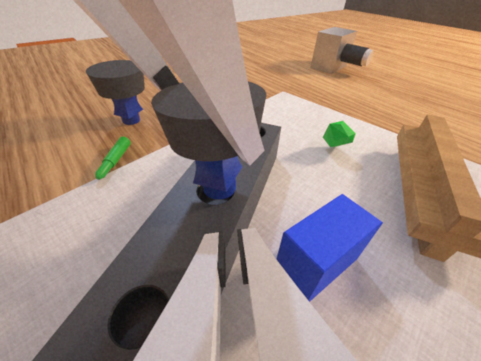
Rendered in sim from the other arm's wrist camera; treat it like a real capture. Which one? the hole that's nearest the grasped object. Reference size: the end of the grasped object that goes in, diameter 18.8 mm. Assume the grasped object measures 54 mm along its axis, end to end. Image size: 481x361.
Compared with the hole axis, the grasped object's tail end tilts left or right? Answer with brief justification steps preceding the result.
Tip at x=220, y=188
30 mm back along its center line: x=215, y=143
If it were straight, that would be at x=218, y=145
The difference has a component of 3.3 px left
At about 2.01 px/mm, that's 3.3 / 2.01 = 1.6 mm
Its tail end leans asin(1.6 / 30) = 3° that way, so its tip points right
Final answer: Left

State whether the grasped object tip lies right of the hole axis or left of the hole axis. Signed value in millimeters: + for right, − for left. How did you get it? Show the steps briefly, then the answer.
Tip at x=220, y=188, hole at x=215, y=190
Gap along the axis ≈ 2.3 mm
Pushed straight in, it lands at x=220, y=191
Its miss has a component of 4.5 px right
Scale that way ≈ 1.71 px/mm
Offset = 4.5 / 1.71 = 2.6 mm
Final answer: 2.6

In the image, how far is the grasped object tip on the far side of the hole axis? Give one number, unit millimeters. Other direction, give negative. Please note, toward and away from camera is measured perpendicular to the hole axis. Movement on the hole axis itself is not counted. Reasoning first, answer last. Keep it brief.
Tip at x=220, y=188, hole at x=215, y=190
Gap along the axis ≈ 2.3 mm
Pushed straight in, it lands at x=220, y=191
Its miss has a component of 1.6 px towards the camera
Scale that way ≈ 1.21 px/mm
Offset = 1.6 / 1.21 = 1.3 mm
Final answer: -1.3

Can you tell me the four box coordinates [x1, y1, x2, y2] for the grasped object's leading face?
[204, 179, 235, 199]

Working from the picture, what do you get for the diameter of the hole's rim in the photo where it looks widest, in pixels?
36

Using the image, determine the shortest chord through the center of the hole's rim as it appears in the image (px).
26

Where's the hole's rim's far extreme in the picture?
x=215, y=178

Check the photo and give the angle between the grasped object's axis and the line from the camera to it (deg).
49

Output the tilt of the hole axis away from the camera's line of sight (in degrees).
45

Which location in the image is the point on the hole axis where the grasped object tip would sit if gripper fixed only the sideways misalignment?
x=215, y=187
